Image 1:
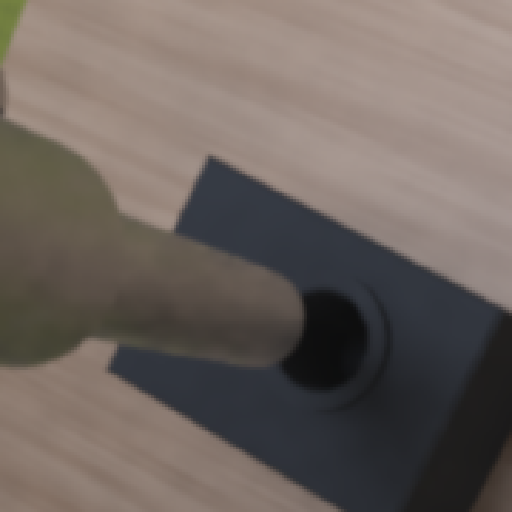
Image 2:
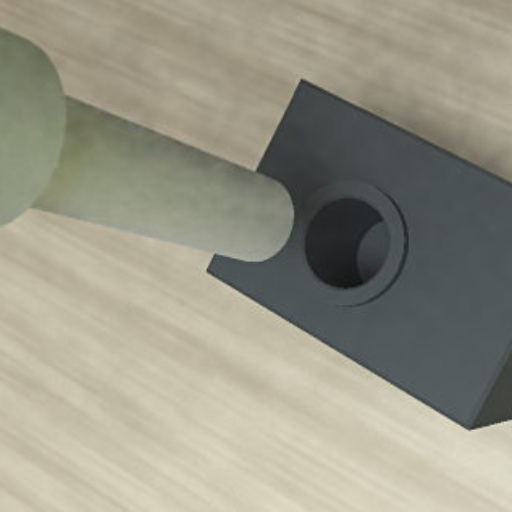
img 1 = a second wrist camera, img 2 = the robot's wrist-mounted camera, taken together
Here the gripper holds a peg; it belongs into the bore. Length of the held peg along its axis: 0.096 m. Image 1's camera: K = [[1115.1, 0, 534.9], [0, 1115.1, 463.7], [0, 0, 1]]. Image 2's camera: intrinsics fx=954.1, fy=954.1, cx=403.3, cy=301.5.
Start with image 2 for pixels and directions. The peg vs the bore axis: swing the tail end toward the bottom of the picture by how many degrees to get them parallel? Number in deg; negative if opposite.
+1

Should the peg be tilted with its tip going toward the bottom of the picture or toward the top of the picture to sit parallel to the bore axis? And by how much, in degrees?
Up, 1°

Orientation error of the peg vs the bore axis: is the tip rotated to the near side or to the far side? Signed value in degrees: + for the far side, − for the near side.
-5

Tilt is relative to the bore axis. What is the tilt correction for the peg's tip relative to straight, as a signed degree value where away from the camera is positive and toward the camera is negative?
+5°

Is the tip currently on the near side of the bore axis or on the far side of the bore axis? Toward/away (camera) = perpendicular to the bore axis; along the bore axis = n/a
Far side

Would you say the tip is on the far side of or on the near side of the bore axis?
Far side
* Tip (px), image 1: (257, 318)
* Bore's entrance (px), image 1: (319, 340)
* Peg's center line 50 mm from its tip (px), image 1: (101, 275)
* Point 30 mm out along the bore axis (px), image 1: (247, 318)
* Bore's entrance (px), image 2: (344, 242)
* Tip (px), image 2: (256, 218)
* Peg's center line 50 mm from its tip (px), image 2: (80, 162)
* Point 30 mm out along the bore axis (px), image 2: (288, 225)
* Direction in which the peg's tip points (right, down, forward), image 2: [0.41, 0.10, 0.91]
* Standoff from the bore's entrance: 35 mm
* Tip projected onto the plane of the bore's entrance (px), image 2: (326, 239)
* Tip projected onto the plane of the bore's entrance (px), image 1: (340, 343)
